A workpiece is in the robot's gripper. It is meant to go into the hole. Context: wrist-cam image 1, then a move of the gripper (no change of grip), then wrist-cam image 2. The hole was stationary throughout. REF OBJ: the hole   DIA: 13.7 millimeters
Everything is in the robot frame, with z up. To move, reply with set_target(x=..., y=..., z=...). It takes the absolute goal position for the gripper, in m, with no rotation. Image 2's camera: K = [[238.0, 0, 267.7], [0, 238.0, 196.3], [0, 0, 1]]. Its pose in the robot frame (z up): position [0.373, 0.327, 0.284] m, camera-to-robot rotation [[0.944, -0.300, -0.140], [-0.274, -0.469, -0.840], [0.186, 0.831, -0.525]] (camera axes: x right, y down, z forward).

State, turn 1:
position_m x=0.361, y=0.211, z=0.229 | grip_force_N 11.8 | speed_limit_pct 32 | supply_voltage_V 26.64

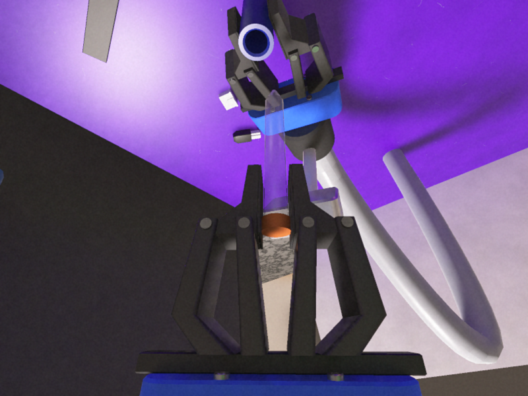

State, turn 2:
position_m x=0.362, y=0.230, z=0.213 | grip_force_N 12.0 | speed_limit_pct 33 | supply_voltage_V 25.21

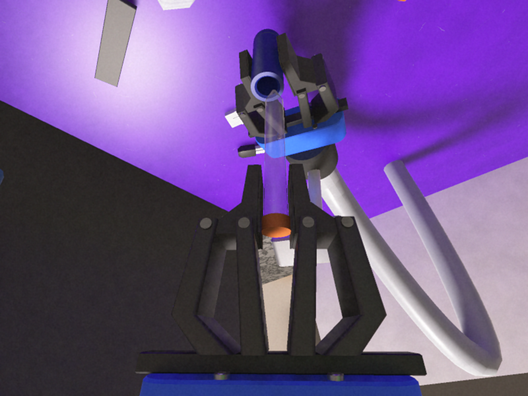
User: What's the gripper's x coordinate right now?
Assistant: 0.362
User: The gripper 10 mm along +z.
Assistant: set_target(x=0.362, y=0.230, z=0.223)
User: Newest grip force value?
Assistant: 12.0 N
